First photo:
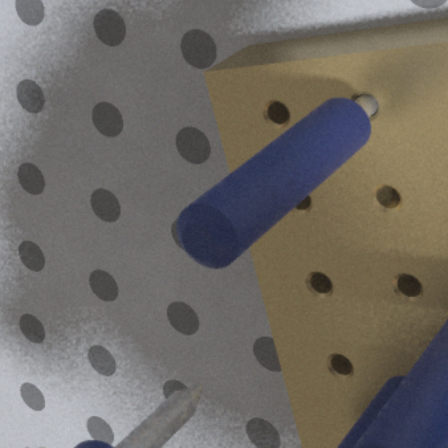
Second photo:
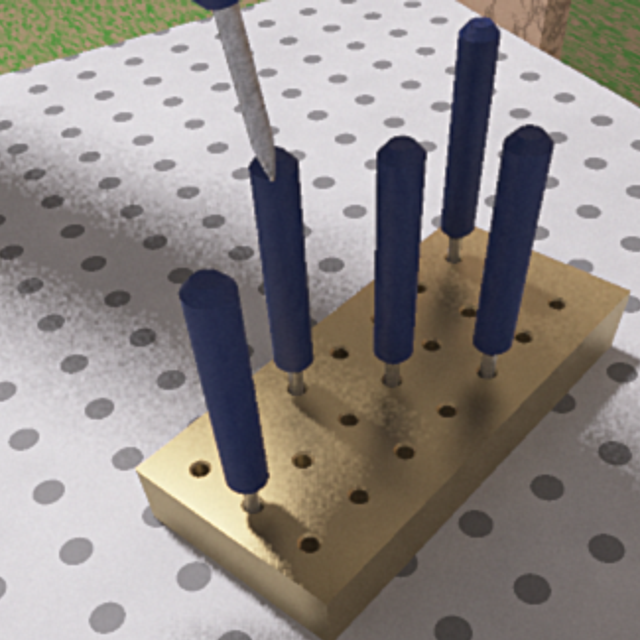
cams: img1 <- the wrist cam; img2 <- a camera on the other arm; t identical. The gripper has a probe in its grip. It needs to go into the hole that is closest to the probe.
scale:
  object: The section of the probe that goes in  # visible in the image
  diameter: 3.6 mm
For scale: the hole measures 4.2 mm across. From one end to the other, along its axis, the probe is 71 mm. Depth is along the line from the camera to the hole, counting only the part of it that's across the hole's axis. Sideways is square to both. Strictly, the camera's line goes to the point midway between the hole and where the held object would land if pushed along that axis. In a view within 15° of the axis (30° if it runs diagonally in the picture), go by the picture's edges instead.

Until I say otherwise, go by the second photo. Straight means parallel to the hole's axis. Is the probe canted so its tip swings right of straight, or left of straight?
Right
